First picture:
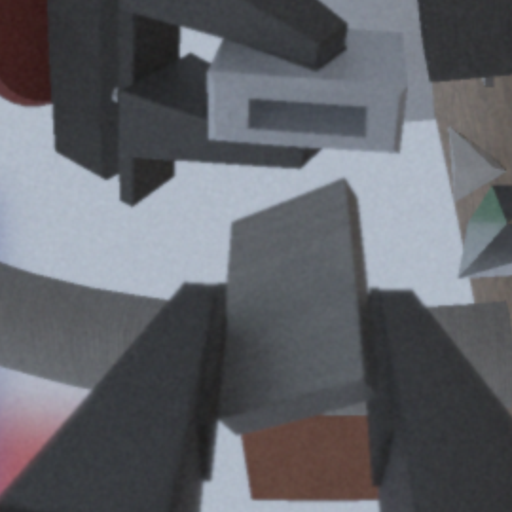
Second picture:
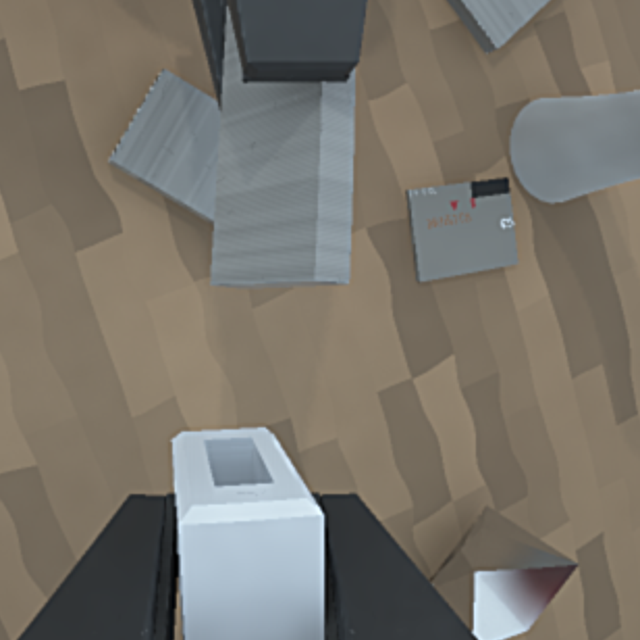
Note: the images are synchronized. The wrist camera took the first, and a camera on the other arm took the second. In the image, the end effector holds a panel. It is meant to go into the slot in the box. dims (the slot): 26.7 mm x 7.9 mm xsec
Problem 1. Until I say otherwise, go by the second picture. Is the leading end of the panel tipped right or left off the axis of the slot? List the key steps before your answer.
Leading end at [275, 285]
20 mm back along its center line: [281, 150]
If it were straight, that would be at [269, 147]
The difference has a component of 12.7 px right
At about 6.79 px/mm, that's 12.7 / 6.79 = 1.9 mm
Its tail end leans asin(1.9 / 20) = 5° that way, so its leading end points left
Answer: Left
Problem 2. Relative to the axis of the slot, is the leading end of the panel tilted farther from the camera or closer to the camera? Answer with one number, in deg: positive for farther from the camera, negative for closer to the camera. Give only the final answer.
-7
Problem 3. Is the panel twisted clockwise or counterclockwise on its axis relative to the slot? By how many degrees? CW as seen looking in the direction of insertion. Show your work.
Across its leading end, its midline runs from [257, 283] to [291, 287]
Matched to the slot, that would run from [253, 284] to [296, 286]
So it's rolled about 29° counterclockwise
Answer: 29° counterclockwise
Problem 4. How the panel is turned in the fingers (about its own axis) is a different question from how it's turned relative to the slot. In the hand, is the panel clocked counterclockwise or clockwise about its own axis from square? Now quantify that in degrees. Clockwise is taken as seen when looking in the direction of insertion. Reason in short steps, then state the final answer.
Across its leading end, its midline runs from [257, 283] to [291, 287]
Square in the fingers, that would run from [253, 284] to [296, 286]
So it's rolled about 30° counterclockwise
Answer: 30° counterclockwise
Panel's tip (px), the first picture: [293, 209]
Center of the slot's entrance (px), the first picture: [307, 118]
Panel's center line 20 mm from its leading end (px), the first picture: [295, 285]
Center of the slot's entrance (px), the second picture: [235, 459]
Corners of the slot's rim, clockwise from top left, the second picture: [203, 439], [251, 437], [274, 482], [214, 486]
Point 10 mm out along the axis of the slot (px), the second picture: [232, 393]
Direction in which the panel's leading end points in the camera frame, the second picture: [-0.06, 0.98, -0.17]
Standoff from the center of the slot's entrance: 25.4 mm
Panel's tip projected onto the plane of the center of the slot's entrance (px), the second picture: [280, 456]
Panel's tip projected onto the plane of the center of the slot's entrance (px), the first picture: [304, 143]
